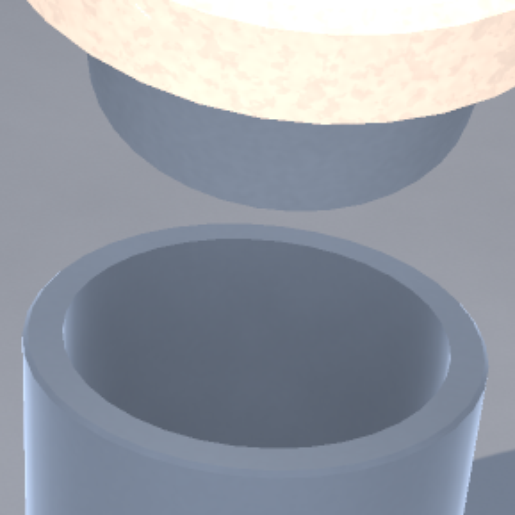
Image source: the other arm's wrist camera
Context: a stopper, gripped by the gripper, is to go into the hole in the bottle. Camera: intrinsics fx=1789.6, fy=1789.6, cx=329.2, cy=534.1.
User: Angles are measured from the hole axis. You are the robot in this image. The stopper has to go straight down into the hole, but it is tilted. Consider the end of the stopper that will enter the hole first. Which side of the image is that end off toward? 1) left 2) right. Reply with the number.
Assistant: 1
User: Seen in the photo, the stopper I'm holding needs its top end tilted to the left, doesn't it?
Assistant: Yes
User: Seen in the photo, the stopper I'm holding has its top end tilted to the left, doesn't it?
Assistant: No
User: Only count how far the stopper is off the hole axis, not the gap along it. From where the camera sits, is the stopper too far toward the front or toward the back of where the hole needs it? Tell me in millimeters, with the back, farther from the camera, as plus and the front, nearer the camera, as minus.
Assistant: +1.9 mm
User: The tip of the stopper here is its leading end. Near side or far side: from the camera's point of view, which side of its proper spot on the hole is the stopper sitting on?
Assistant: Far side
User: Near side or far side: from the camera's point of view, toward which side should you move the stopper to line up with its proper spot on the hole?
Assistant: Near side
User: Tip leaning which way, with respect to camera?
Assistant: Away from the camera.
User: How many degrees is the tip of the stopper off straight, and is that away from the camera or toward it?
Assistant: 19.6°, away from the camera
